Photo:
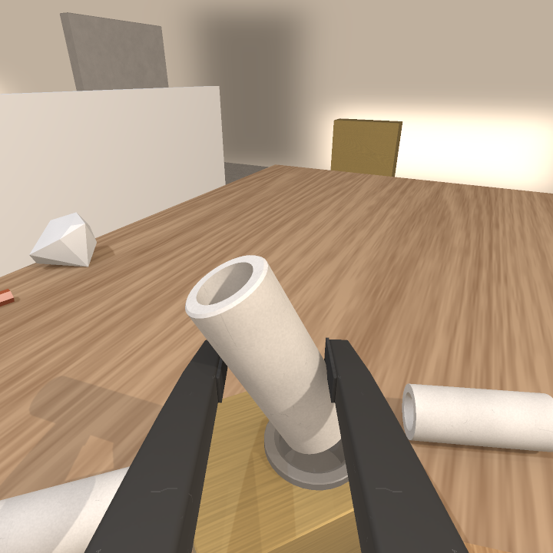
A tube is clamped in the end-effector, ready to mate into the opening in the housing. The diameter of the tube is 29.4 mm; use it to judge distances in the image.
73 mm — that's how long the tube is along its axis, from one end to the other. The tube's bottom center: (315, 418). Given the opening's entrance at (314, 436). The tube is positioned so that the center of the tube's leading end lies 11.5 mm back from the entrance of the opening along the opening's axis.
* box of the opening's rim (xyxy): [278, 408, 350, 468]
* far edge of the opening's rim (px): (316, 409)
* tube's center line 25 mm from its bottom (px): (289, 379)
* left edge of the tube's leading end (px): (283, 424)
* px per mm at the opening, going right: 2.4
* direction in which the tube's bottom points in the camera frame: [0.44, 0.76, 0.48]
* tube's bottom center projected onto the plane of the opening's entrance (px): (314, 438)
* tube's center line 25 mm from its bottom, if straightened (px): (319, 371)
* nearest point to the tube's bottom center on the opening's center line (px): (315, 416)

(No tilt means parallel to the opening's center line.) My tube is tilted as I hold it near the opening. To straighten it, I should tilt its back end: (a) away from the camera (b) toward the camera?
a

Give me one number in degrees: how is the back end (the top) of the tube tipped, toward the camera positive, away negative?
+8.1°

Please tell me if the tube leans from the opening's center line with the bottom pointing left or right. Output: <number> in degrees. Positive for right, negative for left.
25.2

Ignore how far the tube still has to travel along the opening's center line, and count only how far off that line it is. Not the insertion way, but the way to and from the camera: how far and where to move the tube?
1 mm farther from the camera

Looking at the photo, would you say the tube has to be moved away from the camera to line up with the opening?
Yes
